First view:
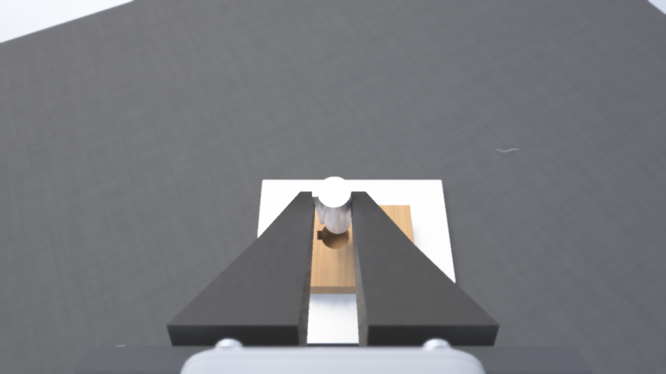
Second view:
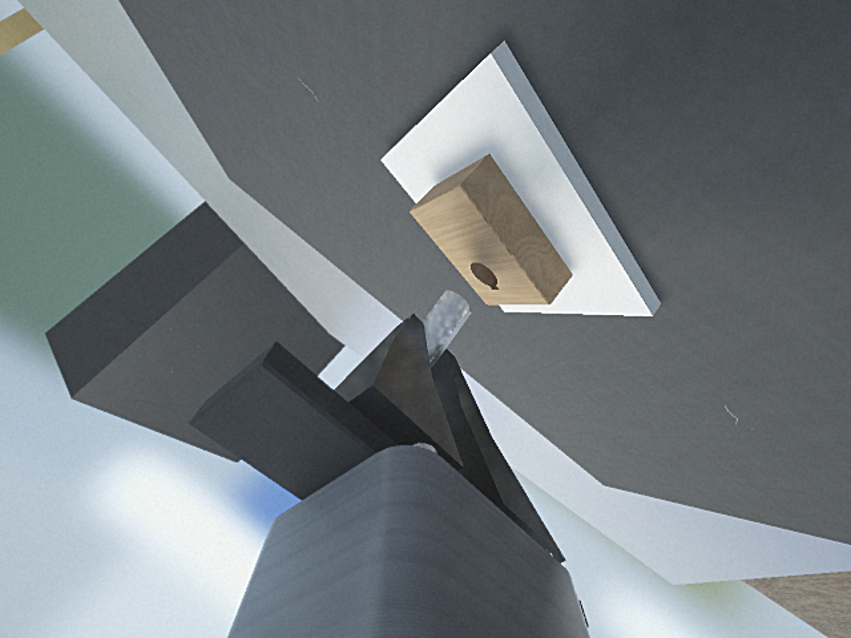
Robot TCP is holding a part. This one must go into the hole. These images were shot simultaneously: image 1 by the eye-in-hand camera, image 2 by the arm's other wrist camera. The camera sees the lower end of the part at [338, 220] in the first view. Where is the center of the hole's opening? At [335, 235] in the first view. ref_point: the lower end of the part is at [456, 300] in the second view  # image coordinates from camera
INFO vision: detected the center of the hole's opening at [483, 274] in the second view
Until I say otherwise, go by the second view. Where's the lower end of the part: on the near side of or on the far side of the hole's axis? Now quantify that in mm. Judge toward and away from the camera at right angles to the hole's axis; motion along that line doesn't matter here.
far side, 0.6 mm

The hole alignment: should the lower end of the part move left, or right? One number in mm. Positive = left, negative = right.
-1.4

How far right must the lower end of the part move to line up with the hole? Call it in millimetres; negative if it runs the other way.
1.4

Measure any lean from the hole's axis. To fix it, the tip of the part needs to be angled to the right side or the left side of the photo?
It needs to be angled to the right side.
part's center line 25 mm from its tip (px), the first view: [334, 195]
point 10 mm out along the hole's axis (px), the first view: [335, 226]
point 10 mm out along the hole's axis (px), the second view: [467, 294]
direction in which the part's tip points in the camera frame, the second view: [0.57, -0.77, 0.28]
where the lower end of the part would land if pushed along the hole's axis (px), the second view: [480, 272]
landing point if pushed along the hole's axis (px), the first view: [337, 232]

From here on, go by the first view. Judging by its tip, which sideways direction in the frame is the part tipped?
Right

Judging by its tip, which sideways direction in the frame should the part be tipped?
Left

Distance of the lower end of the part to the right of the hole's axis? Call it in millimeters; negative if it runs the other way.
1.0

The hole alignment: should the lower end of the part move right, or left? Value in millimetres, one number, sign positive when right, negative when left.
-1.0

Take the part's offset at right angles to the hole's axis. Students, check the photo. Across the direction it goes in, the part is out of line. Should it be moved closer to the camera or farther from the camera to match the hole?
Closer

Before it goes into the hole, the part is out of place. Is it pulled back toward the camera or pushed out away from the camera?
Pushed out
